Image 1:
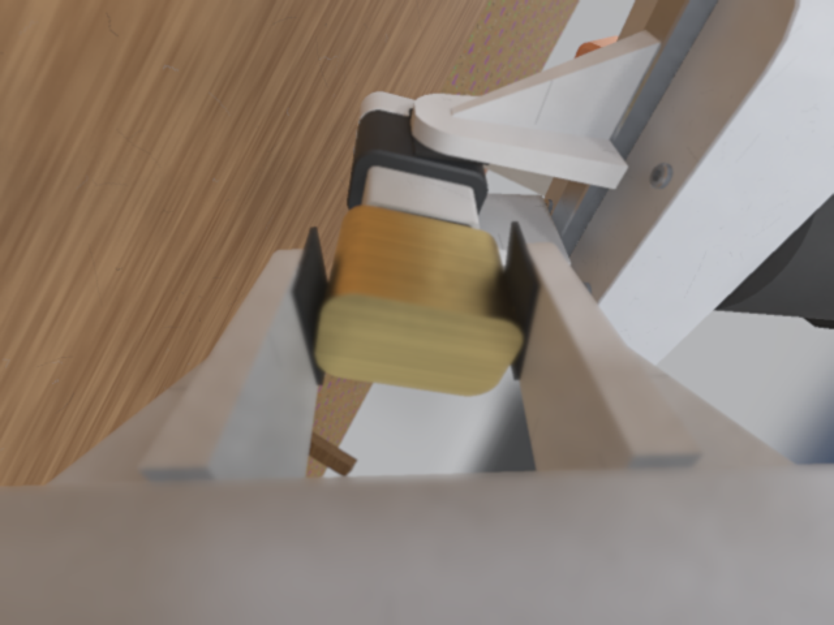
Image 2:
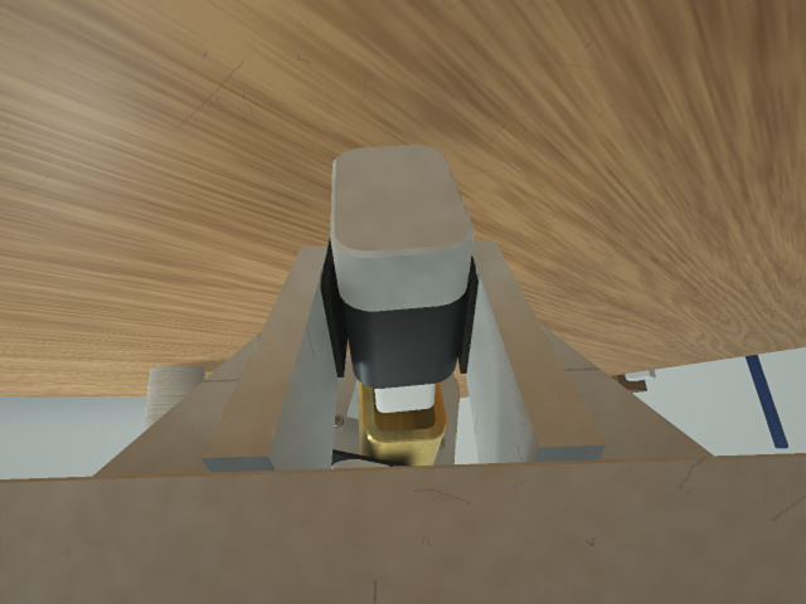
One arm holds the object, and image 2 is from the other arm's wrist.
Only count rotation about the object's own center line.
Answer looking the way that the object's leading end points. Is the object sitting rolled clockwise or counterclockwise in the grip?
Clockwise
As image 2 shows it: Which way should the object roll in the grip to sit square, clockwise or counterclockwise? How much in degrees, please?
Clockwise, 16°
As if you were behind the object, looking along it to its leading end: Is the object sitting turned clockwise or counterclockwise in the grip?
Clockwise
